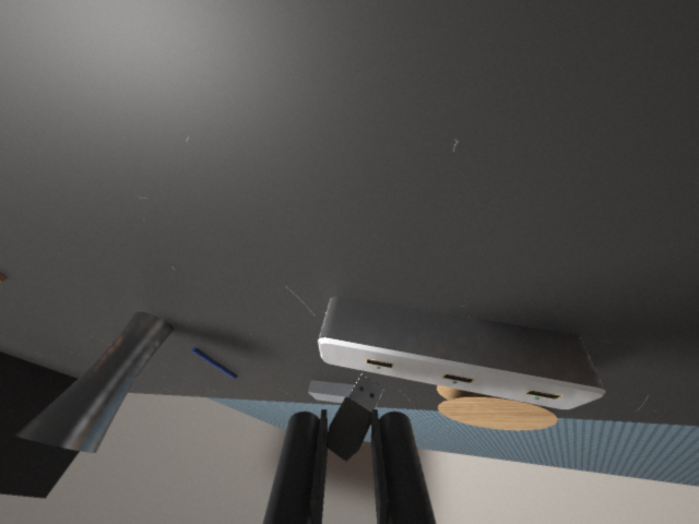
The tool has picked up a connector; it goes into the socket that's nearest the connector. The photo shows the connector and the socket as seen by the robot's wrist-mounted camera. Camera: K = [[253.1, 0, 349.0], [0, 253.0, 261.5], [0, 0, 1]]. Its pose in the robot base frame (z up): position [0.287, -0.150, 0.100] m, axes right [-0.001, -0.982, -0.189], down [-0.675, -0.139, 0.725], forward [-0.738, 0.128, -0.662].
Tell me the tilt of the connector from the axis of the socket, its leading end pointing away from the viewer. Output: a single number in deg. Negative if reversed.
0
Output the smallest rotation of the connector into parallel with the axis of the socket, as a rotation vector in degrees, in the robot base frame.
[20, 1, 0]
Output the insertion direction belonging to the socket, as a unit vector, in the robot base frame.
[0.00, 0.00, -1.00]
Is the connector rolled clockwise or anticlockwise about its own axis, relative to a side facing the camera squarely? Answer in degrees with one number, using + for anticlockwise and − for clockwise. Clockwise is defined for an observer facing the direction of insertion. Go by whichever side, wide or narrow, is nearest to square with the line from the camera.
5
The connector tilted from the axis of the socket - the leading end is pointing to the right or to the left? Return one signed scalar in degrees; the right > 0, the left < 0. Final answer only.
20
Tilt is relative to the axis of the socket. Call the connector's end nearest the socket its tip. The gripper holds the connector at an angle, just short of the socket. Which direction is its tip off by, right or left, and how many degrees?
Right, 20 degrees
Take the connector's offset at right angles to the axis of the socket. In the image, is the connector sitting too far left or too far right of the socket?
Left
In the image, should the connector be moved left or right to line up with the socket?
Right
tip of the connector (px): (372, 382)
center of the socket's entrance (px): (379, 363)
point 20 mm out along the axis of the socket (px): (374, 407)
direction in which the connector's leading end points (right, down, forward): [0.51, -0.64, 0.57]
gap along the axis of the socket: 10.2 mm
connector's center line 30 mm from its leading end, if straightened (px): (362, 462)
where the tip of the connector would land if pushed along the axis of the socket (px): (375, 360)
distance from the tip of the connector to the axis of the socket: 3.5 mm
